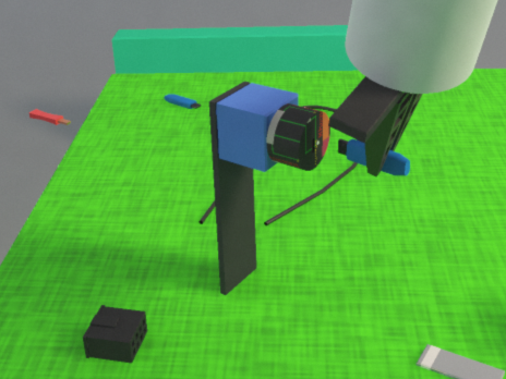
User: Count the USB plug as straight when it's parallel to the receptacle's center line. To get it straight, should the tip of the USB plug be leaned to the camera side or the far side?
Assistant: Lean it 7.5° to the camera side.
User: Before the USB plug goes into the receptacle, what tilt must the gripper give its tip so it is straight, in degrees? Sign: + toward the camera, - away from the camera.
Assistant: +7.5°
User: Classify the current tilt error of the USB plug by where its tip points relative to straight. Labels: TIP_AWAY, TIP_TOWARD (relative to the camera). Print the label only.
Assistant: TIP_AWAY
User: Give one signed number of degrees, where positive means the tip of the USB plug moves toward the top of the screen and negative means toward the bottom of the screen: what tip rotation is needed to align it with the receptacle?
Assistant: -2.7
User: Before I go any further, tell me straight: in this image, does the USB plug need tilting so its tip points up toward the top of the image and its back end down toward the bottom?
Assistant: No
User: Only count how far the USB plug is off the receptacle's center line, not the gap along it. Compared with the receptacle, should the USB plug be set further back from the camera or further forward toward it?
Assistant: Further forward
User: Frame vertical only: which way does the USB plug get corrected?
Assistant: Toward the bottom
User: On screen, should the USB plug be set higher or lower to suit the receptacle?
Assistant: lower
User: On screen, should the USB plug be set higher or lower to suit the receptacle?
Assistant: lower
